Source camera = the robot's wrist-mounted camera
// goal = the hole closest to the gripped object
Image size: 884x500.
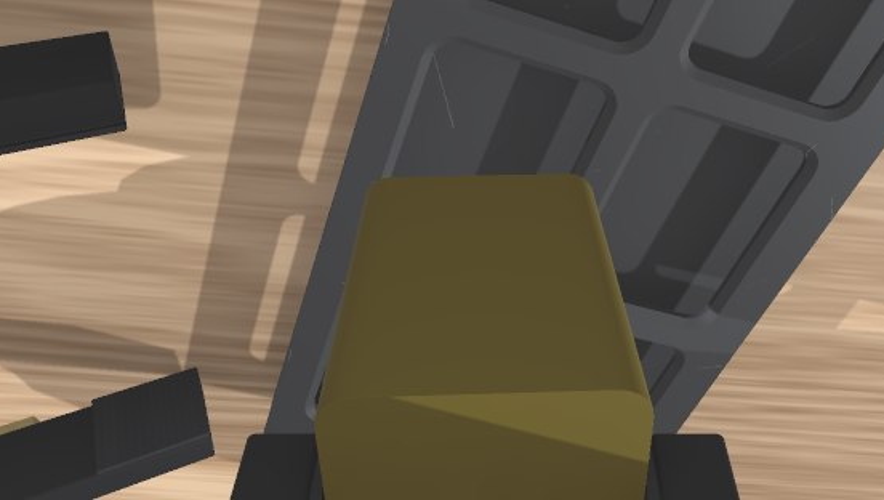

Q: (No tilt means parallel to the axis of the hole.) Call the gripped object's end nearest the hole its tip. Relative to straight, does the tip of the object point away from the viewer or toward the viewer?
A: away

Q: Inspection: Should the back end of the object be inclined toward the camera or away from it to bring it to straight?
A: The back end should be inclined 5° away from the camera.

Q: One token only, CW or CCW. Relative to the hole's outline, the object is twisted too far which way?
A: CCW

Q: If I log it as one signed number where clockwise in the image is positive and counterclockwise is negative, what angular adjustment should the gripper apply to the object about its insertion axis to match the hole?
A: 19°

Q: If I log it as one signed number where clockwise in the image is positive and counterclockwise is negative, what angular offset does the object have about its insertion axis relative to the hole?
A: -19°

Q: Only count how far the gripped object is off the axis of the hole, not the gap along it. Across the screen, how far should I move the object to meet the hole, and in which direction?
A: 0.7 mm to the right

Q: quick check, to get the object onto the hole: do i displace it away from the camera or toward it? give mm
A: toward the camera, 1.8 mm
